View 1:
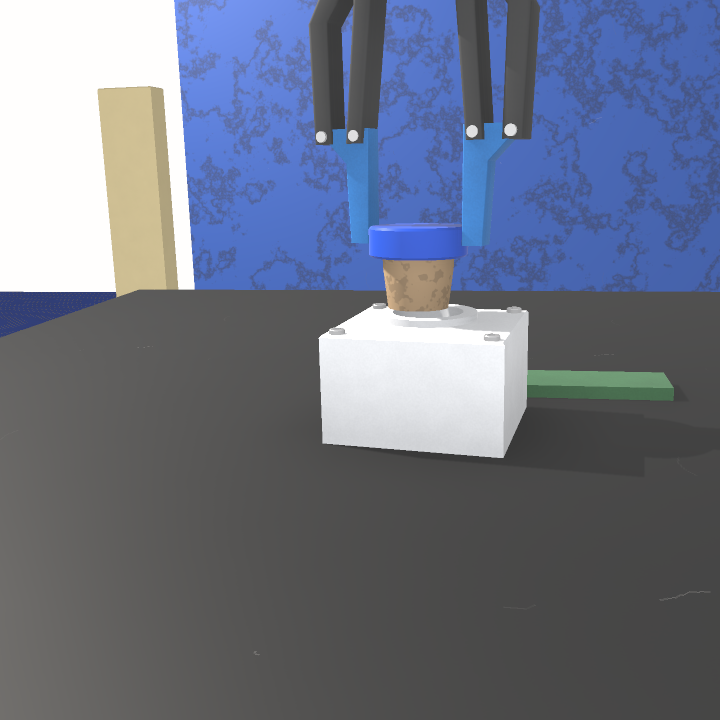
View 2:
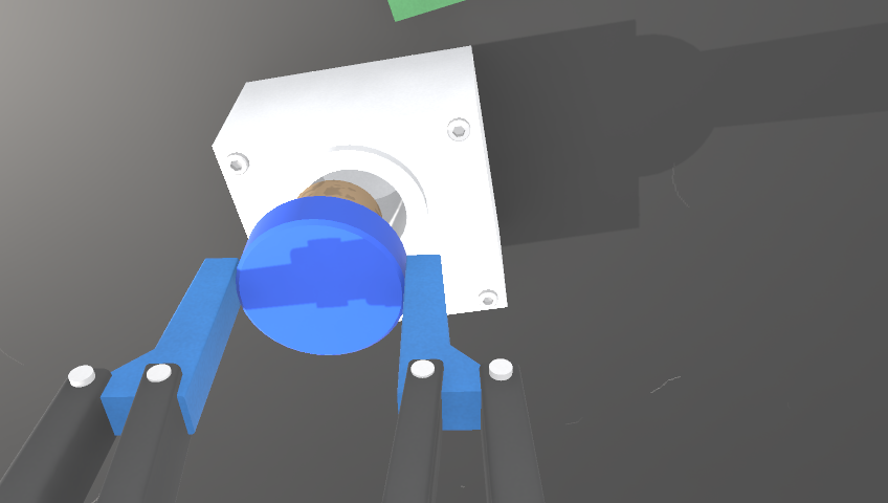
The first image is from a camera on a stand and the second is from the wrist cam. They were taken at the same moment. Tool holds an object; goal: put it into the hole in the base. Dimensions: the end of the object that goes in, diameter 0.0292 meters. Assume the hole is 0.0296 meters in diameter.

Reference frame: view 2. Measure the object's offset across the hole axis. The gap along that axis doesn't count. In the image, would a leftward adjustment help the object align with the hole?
No

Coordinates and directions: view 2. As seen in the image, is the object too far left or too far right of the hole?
Too far left

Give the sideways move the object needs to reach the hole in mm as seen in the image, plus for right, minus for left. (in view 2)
+4 mm

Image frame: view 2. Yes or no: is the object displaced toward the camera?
No

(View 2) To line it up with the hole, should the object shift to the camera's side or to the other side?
the camera's side
